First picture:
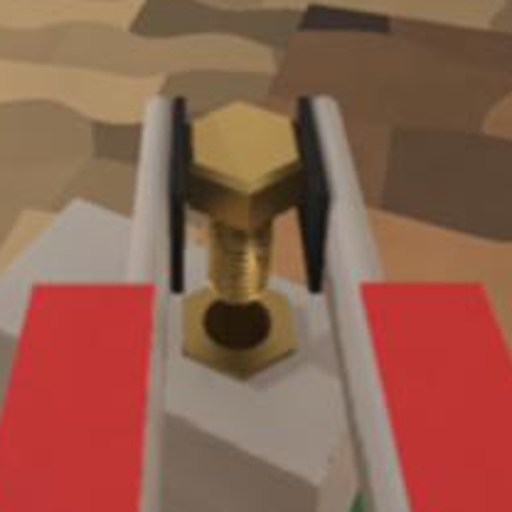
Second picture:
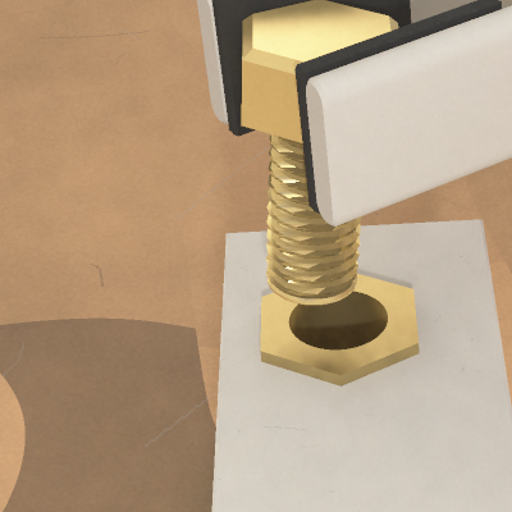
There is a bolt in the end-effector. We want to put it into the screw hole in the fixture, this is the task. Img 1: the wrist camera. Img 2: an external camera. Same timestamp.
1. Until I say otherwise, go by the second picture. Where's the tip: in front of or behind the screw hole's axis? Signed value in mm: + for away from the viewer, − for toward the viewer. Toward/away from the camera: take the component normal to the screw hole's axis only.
-1.4
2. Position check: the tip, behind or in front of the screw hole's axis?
in front
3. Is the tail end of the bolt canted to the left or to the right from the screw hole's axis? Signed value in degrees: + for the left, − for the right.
-5.3
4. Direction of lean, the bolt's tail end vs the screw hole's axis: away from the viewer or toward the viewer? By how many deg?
away, 2.6°
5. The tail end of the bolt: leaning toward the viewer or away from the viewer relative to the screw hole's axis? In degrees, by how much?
away, 2.6°
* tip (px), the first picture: (238, 278)
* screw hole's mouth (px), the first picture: (237, 321)
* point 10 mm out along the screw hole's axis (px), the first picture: (238, 282)
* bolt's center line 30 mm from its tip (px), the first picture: (242, 162)
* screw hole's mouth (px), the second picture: (338, 319)
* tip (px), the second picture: (311, 282)
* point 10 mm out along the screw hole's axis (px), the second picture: (334, 257)
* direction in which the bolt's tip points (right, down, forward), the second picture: [-0.02, 0.81, 0.58]
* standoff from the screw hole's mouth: 7.3 mm
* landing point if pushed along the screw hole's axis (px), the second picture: (314, 327)
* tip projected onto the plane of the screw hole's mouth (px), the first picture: (237, 306)
